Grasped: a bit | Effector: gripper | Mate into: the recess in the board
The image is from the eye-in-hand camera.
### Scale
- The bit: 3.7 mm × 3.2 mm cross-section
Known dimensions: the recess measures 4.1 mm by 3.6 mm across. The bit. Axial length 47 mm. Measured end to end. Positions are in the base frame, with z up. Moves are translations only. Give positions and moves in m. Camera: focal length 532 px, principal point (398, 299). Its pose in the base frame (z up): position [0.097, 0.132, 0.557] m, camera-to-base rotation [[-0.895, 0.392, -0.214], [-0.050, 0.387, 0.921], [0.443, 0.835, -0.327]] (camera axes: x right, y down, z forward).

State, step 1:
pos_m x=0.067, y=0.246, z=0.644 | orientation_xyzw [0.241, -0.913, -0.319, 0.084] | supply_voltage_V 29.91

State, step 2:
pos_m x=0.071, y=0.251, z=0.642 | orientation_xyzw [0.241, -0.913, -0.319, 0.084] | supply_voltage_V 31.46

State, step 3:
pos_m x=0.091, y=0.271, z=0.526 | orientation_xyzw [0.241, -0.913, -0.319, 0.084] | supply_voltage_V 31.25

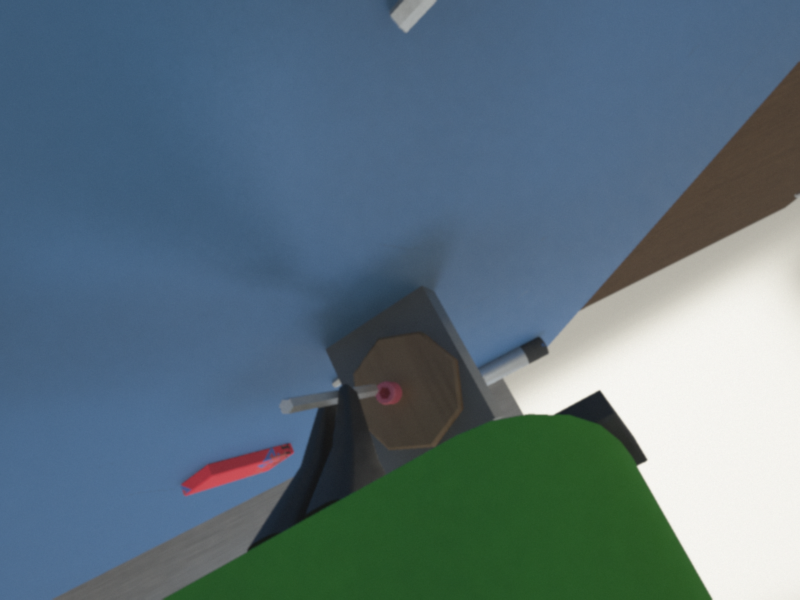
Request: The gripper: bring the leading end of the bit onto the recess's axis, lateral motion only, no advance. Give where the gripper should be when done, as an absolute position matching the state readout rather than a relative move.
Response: x=0.091, y=0.271, z=0.527

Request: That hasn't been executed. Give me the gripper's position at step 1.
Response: x=0.067, y=0.246, z=0.644
